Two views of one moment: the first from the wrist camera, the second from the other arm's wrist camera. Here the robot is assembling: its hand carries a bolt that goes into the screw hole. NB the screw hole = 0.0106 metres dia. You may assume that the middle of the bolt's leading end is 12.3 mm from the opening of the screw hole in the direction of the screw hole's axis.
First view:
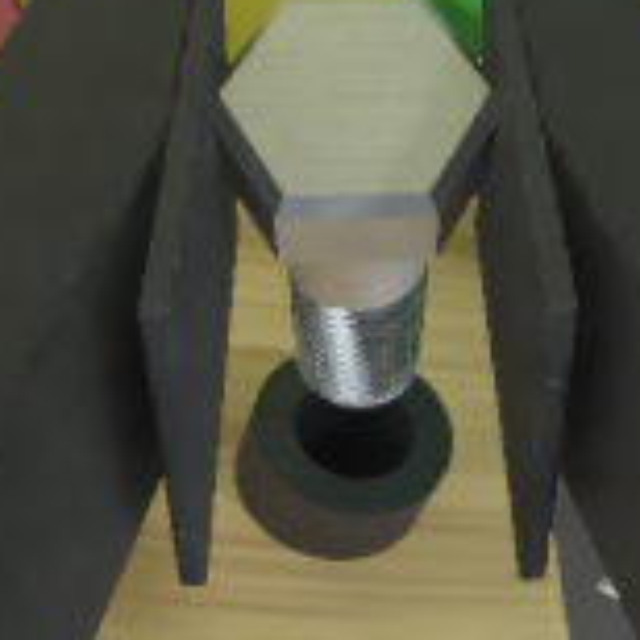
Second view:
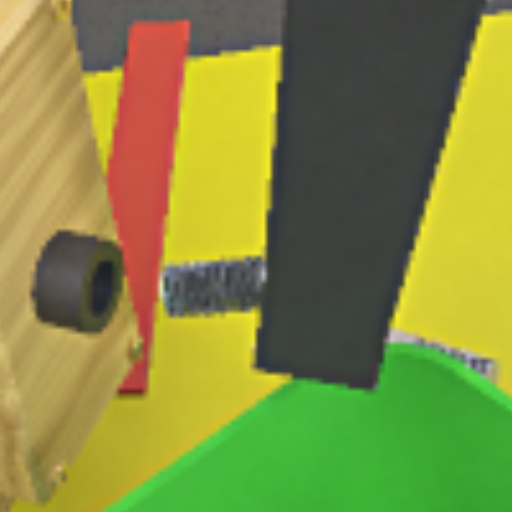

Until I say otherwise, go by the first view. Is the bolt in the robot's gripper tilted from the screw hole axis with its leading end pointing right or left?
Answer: right
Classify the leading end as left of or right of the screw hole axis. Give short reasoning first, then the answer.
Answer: Leading end at (358, 353), screw hole at (354, 427)
Gap along the axis ≈ 12.3 mm
Pushed straight in, it lands at (326, 426)
Its miss has a component of 26.0 px left
Scale that way ≈ 11.68 px/mm
Offset = 26.0 / 11.68 = 2.2 mm
Answer: left
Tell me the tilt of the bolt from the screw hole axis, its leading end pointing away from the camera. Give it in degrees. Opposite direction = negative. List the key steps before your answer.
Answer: Leading end at (358, 353)
30 mm back along its center line: (355, 164)
If it were straight, that would be at (464, 107)
The difference has a component of 80.8 px closer to the camera
At about 11.09 px/mm, that's 80.8 / 11.09 = 7.3 mm
Its rear end leans asin(7.3 / 30) = 14° that way, so its leading end points farther from the camera
Answer: 14
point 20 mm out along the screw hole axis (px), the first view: (414, 301)
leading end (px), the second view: (169, 291)
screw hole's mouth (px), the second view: (102, 287)
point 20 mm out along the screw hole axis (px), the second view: (203, 310)
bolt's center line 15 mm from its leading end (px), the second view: (249, 283)
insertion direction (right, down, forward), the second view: [-0.95, -0.14, 0.29]
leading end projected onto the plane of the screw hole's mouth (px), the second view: (108, 277)
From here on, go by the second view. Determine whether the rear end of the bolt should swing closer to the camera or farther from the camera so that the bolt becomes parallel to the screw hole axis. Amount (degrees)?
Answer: closer, 2°
